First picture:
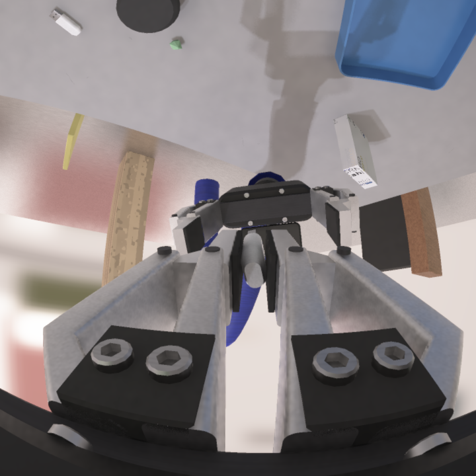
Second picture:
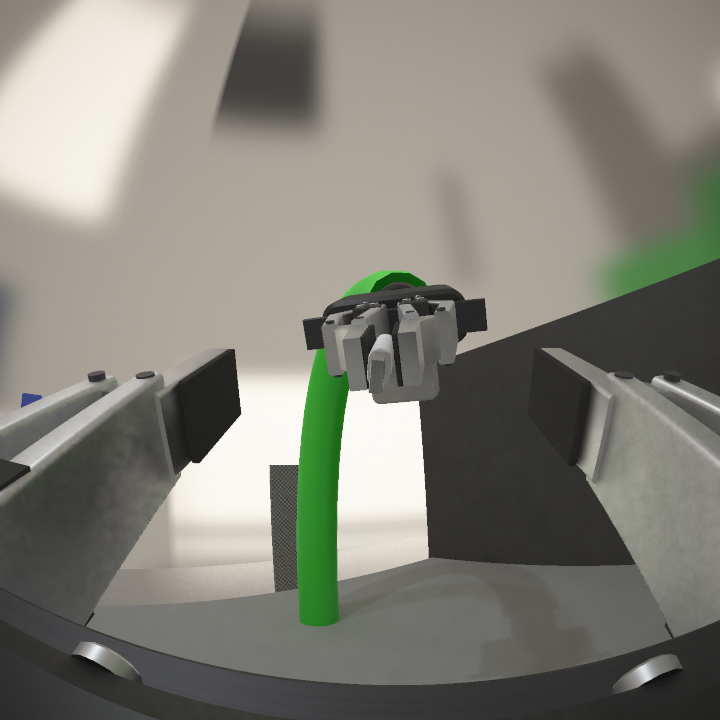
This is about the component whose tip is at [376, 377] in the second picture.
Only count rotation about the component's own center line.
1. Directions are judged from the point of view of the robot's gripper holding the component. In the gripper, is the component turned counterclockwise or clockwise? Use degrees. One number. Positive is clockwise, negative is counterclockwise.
-12
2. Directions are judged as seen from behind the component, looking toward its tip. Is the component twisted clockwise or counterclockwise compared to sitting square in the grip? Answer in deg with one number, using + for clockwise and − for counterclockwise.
-12
